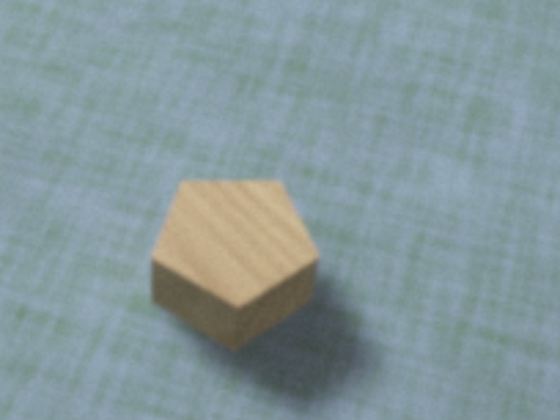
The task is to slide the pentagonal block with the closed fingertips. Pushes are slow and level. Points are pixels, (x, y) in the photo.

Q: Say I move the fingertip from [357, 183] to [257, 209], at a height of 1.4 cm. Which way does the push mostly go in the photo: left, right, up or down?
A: left

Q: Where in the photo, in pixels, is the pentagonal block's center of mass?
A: [231, 258]

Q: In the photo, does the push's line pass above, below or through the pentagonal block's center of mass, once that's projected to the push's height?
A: Above it

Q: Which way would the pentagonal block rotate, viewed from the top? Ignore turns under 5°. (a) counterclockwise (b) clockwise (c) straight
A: a
